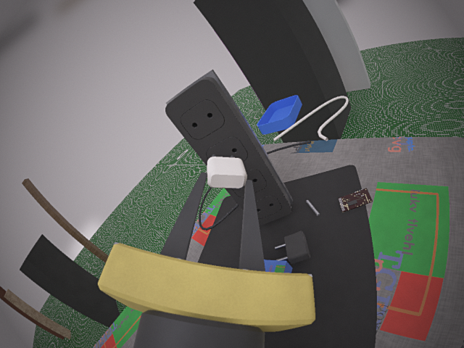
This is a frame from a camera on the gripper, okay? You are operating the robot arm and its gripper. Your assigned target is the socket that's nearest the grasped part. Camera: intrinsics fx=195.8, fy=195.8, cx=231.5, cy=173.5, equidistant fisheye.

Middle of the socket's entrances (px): (226, 154)
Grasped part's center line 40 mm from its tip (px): (227, 179)
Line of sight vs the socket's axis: 29 degrees
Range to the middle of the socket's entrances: 21.1 cm
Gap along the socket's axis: 9.0 mm
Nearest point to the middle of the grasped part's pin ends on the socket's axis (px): (226, 158)
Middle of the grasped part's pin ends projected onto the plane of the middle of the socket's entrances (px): (223, 152)
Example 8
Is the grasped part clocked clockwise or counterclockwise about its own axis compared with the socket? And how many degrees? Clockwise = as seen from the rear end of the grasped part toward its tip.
Clockwise, 40 degrees
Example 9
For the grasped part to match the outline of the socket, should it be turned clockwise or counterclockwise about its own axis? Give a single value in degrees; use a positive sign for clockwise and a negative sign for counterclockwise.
-40
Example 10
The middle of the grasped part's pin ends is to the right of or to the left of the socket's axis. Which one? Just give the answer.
Left
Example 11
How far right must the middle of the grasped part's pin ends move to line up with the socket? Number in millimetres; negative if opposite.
3.7
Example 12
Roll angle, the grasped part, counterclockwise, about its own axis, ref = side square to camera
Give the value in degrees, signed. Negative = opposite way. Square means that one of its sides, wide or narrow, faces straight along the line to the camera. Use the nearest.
-15
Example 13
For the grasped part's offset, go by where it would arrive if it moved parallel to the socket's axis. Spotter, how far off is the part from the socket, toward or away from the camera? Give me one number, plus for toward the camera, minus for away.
+2.2 mm
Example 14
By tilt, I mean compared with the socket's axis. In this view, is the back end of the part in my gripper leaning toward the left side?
No
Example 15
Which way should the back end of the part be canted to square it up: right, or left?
It should be canted left.
